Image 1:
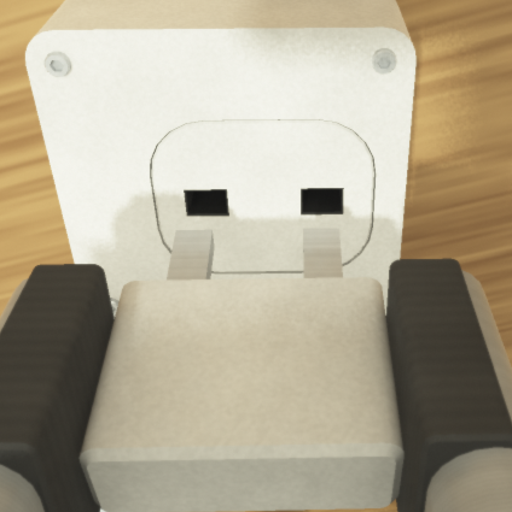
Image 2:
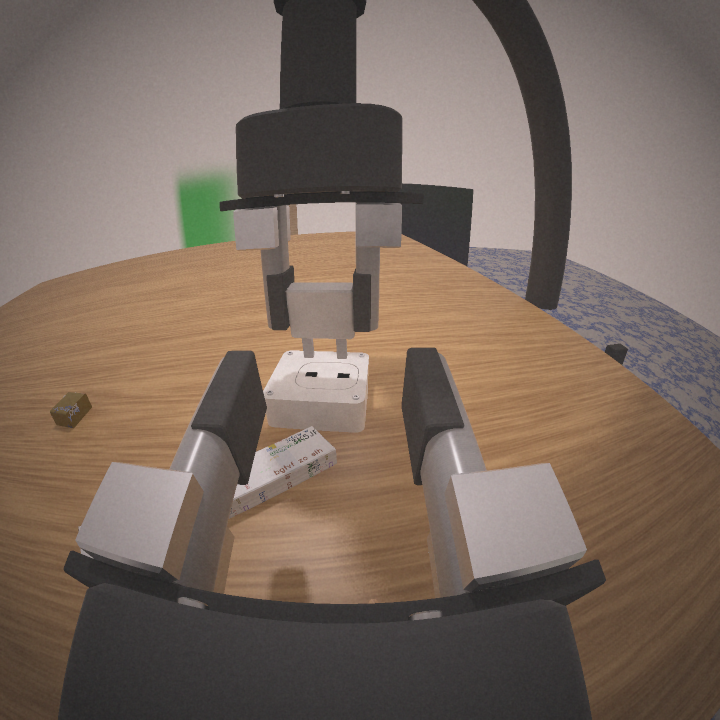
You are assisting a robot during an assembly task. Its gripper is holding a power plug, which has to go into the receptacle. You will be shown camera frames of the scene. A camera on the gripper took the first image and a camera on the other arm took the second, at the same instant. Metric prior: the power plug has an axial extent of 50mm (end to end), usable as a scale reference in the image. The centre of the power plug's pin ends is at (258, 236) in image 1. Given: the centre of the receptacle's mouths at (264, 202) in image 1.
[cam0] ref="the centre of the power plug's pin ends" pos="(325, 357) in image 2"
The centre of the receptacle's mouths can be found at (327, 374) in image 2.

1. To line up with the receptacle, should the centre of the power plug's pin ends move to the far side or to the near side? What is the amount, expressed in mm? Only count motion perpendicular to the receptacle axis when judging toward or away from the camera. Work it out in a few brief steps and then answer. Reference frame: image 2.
Image 2: tip at (325, 357), receptacle at (327, 374)
Image 1: tip at (258, 236), receptacle at (264, 202)
Let g be the gap along the axis, d the offset away from image 2's camera, and s the offset to the right in image 2
s ≈ -0.4 mm
In image 2 it looks 11.8 mm out along the axis: 0.84 g + 0.54 d = 11.8
In image 1 it looks 6.0 mm out along the axis: 0.51 g - 0.82 d - 0.25 s = 6.0
Solving: g = 13.3 mm, d = 1.1 mm
Final answer: Near side, 1.1 mm
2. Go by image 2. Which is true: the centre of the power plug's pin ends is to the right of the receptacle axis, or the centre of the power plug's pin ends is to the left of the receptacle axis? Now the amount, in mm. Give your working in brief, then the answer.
Tip at (325, 357), receptacle at (327, 374)
Gap along the axis ≈ 13.3 mm
Pushed straight in, it lands at (326, 374)
Its miss has a component of 0.6 px left
Scale that way ≈ 1.47 px/mm
Offset = 0.6 / 1.47 = 0.4 mm
Final answer: Left, 0.4 mm
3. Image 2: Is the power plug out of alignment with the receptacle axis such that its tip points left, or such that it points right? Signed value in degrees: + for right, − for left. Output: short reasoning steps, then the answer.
Tip at (325, 357)
50 mm back along its center line: (320, 286)
If it were straight, that would be at (321, 283)
The difference has a component of 1.5 px left
At about 1.7 px/mm, that's 1.5 / 1.7 = 0.9 mm
Its rear end leans asin(0.9 / 50) = 1° that way, so its tip points right
Final answer: 1
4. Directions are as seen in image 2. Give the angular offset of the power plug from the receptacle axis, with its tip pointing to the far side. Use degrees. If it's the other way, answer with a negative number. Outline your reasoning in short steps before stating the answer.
Tip at (325, 357)
50 mm back along its center line: (320, 286)
If it were straight, that would be at (321, 283)
The difference has a component of 2.2 px to the near side
At about 0.48 px/mm, that's 2.2 / 0.48 = 4.6 mm
Its rear end leans asin(4.6 / 50) = 5° that way, so its tip points to the far side
Final answer: 5
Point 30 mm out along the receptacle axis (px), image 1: (258, 298)
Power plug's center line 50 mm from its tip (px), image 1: (244, 484)
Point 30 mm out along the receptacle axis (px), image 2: (324, 334)
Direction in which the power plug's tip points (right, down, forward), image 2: [0.01, 0.82, 0.58]
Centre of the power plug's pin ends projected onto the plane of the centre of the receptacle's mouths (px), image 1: (261, 198)
